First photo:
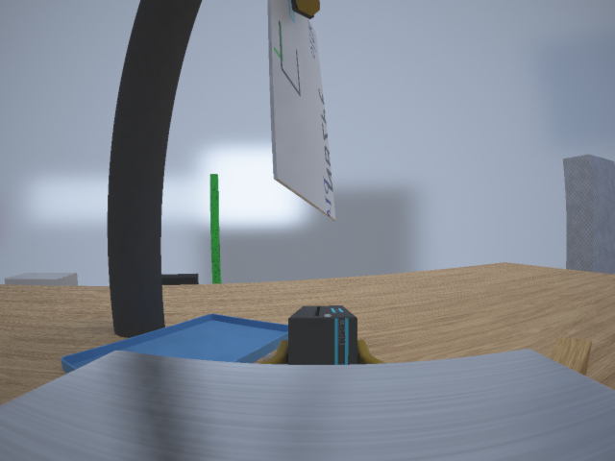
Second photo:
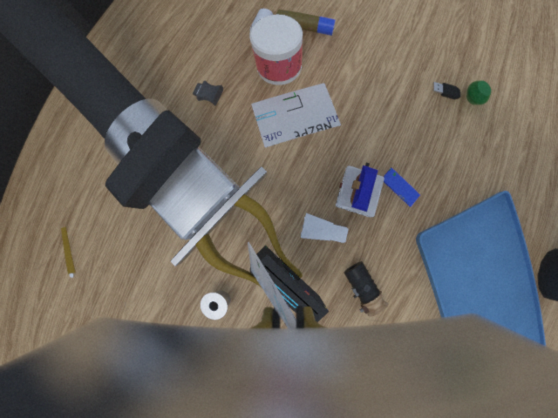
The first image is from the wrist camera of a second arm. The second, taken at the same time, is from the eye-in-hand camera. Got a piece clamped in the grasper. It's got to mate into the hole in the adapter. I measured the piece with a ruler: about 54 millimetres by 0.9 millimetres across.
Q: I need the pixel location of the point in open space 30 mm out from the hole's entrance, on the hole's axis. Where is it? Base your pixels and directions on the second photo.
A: [297, 305]
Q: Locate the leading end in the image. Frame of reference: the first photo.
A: [312, 205]
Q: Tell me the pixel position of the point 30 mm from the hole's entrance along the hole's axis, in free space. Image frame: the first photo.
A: [317, 223]
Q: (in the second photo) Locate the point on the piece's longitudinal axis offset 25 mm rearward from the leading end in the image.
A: [275, 290]
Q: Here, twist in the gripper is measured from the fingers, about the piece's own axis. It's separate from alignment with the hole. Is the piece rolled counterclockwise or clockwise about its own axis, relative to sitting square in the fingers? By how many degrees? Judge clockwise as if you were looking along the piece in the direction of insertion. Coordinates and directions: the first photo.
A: 30 degrees counterclockwise
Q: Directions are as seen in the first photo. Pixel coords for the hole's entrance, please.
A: [318, 310]
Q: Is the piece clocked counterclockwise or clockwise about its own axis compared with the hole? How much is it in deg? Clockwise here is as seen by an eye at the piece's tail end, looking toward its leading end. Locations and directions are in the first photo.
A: 15 degrees clockwise
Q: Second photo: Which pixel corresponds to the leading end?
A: [271, 280]
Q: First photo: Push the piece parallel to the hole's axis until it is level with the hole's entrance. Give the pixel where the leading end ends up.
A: [312, 315]
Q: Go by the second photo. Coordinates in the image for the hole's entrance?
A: [292, 290]
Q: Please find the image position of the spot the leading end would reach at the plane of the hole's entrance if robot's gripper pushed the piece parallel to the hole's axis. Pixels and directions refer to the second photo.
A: [269, 267]
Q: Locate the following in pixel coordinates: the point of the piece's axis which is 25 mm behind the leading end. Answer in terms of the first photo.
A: [306, 126]
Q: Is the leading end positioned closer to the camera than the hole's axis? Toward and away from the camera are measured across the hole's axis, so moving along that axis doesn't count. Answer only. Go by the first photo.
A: Yes
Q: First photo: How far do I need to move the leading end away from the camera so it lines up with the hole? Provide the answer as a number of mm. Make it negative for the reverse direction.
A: +23.7
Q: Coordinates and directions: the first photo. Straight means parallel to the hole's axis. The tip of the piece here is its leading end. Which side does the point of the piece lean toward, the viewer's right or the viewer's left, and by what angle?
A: The viewer's right, 4°
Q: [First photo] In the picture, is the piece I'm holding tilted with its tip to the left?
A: No
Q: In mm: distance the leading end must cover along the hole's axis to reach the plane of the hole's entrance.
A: 30.7 mm
